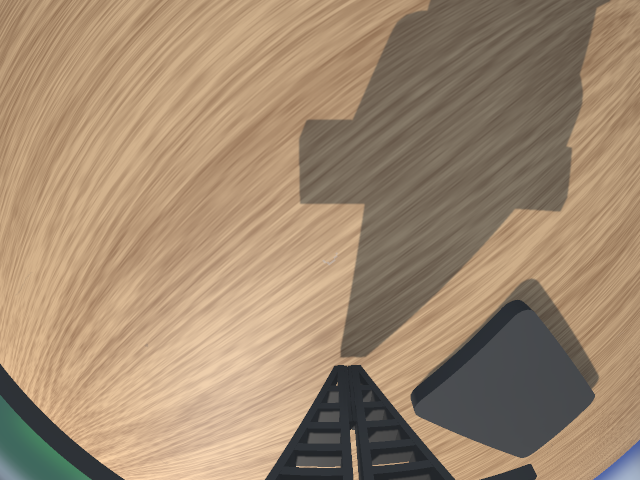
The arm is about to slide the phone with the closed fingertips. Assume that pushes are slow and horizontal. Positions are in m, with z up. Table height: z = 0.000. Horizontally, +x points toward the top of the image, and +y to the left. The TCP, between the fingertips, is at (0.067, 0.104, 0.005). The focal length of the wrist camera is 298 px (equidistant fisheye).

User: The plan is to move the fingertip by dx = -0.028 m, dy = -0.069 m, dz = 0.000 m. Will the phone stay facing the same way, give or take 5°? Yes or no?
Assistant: Yes

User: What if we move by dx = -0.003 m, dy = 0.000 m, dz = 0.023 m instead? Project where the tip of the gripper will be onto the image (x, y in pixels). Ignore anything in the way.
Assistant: (350, 415)
